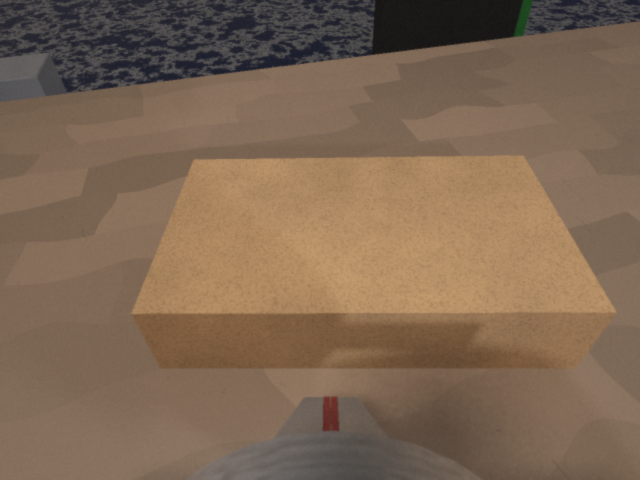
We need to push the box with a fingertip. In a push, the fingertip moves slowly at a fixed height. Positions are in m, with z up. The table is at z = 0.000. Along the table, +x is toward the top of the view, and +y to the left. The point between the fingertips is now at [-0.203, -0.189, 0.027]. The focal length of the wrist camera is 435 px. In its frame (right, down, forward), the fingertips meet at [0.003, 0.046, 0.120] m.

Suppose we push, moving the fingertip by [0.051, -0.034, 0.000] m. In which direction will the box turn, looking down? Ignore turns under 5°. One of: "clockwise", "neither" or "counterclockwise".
counterclockwise

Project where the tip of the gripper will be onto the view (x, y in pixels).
[422, 266]

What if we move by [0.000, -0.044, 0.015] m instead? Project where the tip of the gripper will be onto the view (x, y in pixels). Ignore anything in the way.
[506, 375]

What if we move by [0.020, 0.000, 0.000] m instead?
[329, 342]
